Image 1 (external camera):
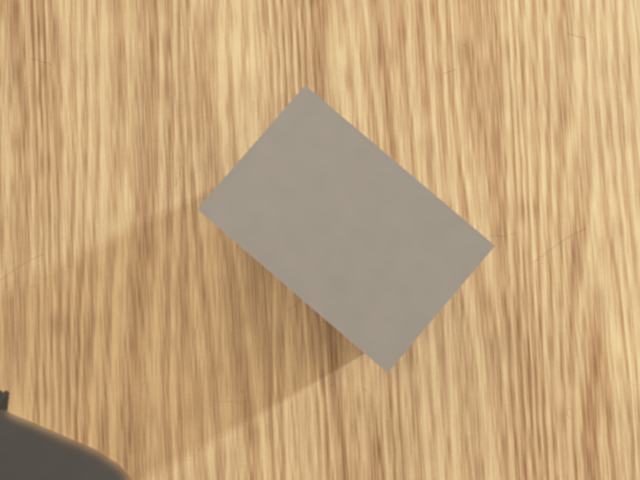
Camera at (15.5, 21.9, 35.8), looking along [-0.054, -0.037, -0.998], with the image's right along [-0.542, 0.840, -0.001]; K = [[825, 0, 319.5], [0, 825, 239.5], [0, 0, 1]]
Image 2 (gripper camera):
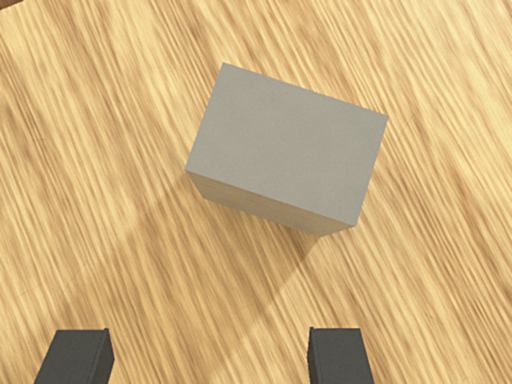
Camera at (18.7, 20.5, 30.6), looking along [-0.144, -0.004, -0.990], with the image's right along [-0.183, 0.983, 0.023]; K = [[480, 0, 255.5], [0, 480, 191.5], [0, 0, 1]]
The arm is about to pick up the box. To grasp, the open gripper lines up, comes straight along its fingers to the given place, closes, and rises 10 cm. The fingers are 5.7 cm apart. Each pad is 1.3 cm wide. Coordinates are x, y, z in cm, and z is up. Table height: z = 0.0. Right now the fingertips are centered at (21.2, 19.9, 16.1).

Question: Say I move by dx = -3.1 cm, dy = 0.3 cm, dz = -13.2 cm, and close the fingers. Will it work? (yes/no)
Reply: no

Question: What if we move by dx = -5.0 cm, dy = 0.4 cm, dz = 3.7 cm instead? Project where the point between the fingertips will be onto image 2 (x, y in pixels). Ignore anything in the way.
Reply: (260, 151)

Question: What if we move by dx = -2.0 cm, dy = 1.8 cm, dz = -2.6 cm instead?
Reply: (276, 280)

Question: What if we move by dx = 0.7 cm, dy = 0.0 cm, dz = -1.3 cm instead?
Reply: (209, 358)

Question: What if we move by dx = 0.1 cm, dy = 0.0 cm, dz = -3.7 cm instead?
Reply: (217, 328)
